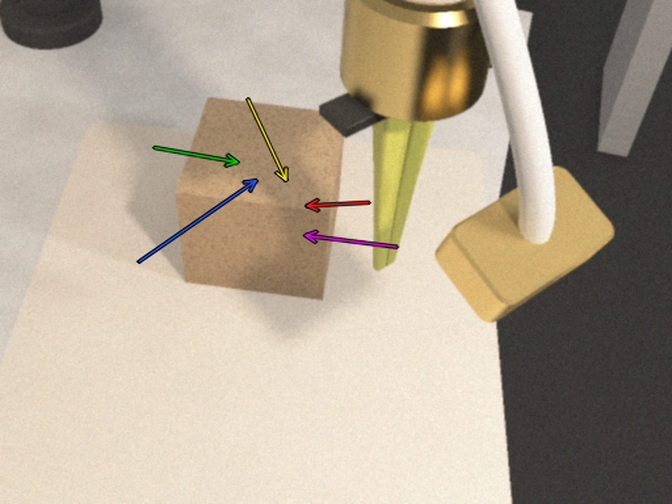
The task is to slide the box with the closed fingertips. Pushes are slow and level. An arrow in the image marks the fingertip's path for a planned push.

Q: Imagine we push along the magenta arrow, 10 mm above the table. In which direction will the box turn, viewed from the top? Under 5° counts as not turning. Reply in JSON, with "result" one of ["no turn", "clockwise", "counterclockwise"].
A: {"result": "no turn"}
